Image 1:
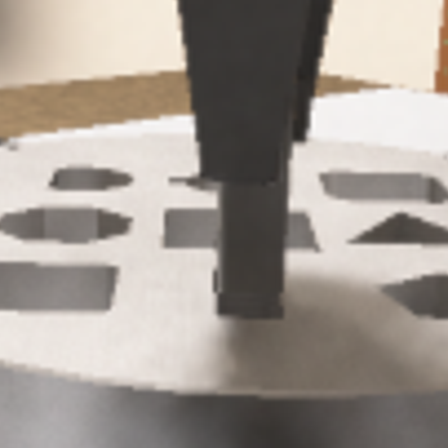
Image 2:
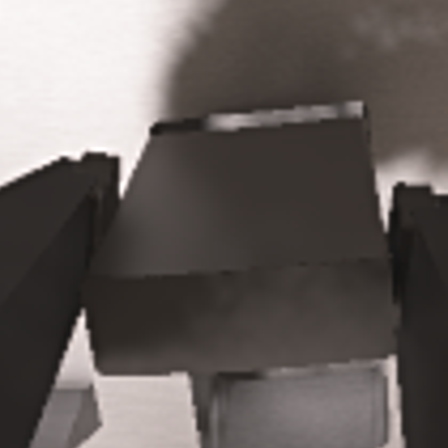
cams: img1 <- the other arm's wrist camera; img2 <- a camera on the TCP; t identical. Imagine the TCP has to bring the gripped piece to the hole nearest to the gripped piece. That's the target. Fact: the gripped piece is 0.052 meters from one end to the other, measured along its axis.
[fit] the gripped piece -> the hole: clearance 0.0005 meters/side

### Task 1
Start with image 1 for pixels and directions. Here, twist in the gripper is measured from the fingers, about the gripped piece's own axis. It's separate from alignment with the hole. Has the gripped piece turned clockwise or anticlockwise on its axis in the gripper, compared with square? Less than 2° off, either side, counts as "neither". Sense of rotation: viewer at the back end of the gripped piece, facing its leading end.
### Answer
anticlockwise
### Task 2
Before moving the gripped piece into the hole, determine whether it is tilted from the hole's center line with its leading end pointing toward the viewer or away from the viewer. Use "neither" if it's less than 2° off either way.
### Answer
neither
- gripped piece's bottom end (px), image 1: [247, 268]
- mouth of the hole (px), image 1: [246, 291]
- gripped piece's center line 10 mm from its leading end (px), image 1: [249, 226]
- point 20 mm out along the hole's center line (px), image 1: [250, 207]
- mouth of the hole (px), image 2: [261, 154]
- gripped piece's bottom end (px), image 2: [259, 165]
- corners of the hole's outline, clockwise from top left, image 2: [147, 122], [367, 100], [374, 182], [159, 203]
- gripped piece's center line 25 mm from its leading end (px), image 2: [251, 228]
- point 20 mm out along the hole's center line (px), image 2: [256, 200]
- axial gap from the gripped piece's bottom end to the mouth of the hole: 0.0055 m
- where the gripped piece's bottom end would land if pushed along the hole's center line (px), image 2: [260, 154]
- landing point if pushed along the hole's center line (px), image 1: [246, 291]
